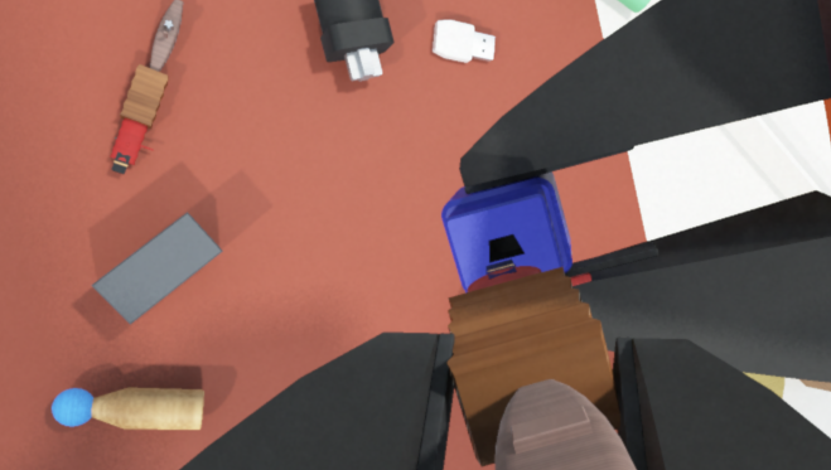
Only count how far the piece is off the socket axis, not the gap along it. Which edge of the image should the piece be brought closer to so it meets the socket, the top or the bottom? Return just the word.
top

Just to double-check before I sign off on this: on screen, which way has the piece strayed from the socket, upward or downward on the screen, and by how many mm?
Downward, 1.3 mm

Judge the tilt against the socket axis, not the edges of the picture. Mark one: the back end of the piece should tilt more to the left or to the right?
left

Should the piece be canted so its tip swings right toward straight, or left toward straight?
Right

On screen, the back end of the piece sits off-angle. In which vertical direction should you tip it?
Down
